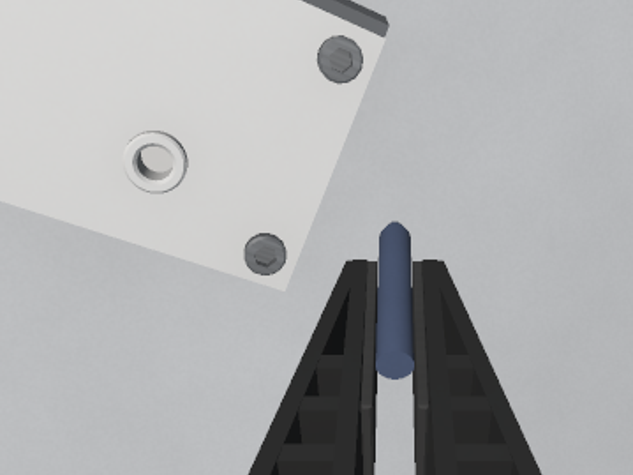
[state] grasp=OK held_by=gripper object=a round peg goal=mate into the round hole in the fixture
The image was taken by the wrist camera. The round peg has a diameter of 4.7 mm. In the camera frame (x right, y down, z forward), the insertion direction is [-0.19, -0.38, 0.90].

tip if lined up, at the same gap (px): [146, 181]
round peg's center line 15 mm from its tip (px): [394, 289]
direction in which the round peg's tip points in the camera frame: [0.00, -0.62, 0.78]
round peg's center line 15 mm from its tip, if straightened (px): [416, 261]
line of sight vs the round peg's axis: 34 degrees

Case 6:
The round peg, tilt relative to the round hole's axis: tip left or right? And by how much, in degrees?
10 degrees right
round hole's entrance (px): [154, 164]
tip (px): [394, 227]

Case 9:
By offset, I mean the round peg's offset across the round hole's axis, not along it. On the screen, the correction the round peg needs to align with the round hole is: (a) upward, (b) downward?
(a) upward

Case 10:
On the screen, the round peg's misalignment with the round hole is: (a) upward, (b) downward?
(b) downward

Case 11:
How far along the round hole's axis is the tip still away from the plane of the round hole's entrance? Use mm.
Hard to tell from nearly end-on: roughly 7 to 20 mm. A look from the side would help.
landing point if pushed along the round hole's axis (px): [382, 207]

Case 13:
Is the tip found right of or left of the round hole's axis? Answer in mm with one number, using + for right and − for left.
+34.9

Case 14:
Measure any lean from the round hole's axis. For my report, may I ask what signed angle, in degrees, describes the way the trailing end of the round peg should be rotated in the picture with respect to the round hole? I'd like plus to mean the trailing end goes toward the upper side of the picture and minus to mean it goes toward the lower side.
+16°

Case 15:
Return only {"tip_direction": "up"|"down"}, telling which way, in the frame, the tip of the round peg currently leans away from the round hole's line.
{"tip_direction": "up"}
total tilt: 19 degrees
